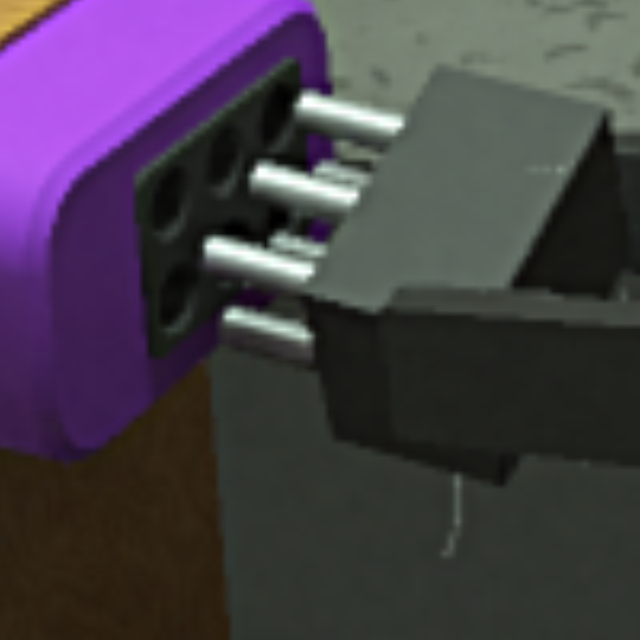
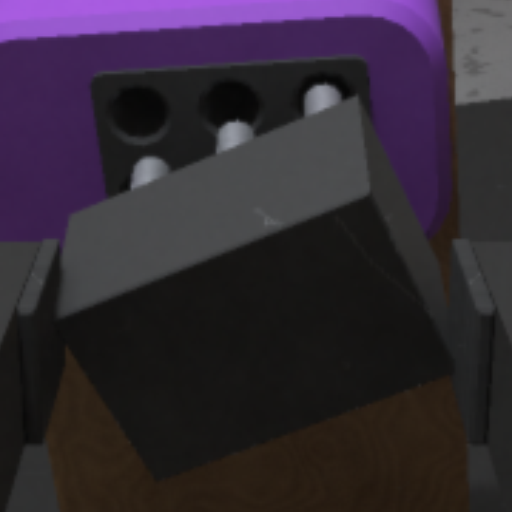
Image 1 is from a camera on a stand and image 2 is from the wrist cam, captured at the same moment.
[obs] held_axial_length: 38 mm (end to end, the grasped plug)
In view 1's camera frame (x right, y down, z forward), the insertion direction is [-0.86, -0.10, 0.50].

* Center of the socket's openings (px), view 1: [229, 206]
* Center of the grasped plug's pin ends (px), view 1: [267, 217]
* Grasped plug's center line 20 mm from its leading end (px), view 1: [419, 258]
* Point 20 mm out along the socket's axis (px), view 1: [376, 238]
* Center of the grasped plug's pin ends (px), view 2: [256, 175]
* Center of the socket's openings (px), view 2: [235, 151]
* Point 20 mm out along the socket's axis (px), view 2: [223, 219]
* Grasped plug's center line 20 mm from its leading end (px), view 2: [256, 258]
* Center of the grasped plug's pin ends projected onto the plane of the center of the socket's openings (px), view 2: [257, 165]
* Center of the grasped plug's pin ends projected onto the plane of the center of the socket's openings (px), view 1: [242, 212]

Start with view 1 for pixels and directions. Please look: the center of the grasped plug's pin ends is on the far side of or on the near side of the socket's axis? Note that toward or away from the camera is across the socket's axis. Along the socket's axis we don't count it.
Far side

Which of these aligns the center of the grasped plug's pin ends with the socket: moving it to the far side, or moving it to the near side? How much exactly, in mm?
Near side, 3.4 mm

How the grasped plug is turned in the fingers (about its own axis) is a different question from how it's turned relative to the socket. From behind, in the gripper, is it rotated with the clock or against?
against

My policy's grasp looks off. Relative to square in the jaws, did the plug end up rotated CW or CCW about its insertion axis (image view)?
CCW

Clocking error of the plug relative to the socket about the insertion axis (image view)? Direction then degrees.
CCW 20 deg

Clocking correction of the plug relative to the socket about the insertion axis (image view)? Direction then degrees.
CW 20 deg

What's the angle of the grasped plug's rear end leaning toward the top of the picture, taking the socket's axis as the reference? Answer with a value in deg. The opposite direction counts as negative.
-2

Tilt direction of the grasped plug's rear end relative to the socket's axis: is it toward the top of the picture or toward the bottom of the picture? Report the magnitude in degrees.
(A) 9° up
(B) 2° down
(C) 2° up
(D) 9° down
B

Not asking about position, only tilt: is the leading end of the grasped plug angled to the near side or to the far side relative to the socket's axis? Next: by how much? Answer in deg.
Near side, 5°

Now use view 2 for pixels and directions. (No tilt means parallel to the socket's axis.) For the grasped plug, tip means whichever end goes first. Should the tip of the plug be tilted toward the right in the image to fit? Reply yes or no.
yes

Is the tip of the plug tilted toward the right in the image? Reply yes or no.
no

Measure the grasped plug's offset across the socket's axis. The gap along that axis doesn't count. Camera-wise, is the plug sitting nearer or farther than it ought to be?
farther

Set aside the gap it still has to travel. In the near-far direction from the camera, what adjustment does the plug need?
Move it nearer the camera.
